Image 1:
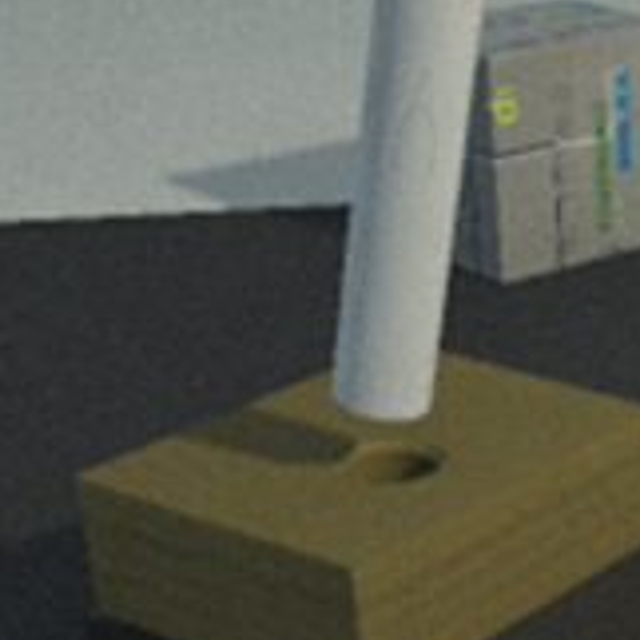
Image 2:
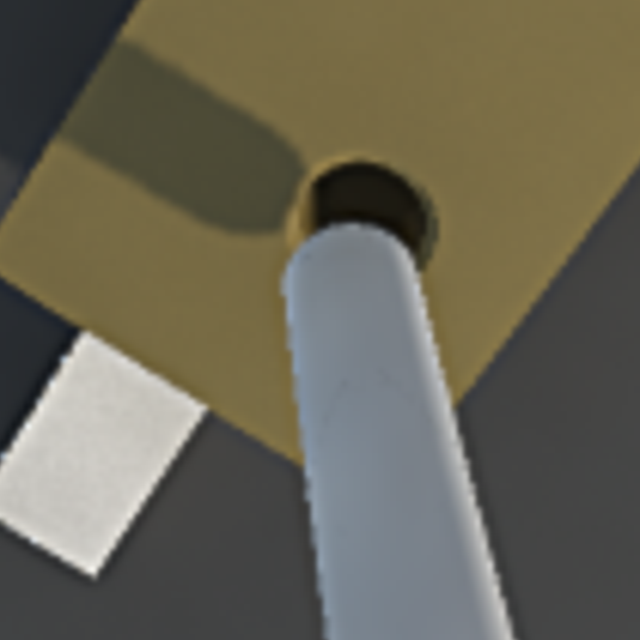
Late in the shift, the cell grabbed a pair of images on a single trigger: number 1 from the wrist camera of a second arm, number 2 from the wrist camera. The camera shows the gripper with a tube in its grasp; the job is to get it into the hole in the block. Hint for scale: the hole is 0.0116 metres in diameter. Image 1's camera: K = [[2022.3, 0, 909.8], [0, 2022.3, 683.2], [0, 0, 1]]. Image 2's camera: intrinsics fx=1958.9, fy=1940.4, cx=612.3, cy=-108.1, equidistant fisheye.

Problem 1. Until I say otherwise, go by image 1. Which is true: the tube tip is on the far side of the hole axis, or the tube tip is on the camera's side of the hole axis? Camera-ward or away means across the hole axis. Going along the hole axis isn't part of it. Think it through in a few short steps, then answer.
Image 1: tip at (381, 397), hole at (389, 460)
Image 2: tip at (350, 283), hole at (360, 225)
Let g be the gap along the axis, d the offset away from image 1's camera, and s the offset to the right in image 1
s ≈ -0.2 mm
In image 1 it looks 7.6 mm out along the axis: 0.92 g + 0.39 d = 7.6
In image 2 it looks 5.1 mm out along the axis: 0.39 g - 0.8 d - 0.44 s = 5.1
Solving: g = 9.0 mm, d = -1.9 mm
=> Camera's side
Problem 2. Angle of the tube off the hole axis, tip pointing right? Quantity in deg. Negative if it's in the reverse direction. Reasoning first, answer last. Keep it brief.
Tip at (381, 397)
30 mm back along its center line: (409, 158)
If it were straight, that would be at (356, 147)
The difference has a component of 51.8 px right
At about 9.14 px/mm, that's 51.8 / 9.14 = 5.7 mm
Its back end leans asin(5.7 / 30) = 11° that way, so its tip points left
=> -11
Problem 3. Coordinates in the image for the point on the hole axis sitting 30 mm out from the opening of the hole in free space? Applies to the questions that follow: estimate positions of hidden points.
(365, 221)
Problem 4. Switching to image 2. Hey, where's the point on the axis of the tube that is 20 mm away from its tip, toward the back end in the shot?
(372, 400)
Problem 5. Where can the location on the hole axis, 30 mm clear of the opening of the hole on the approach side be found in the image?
(312, 372)
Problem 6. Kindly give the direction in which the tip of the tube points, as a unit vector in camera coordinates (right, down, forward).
[-0.20, -0.26, 0.94]
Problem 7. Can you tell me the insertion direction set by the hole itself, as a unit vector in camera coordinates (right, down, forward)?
[0.00, -0.21, 0.98]
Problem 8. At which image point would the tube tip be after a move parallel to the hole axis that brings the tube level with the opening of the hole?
(363, 243)
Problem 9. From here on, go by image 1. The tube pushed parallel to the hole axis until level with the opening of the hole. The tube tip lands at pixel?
(388, 466)
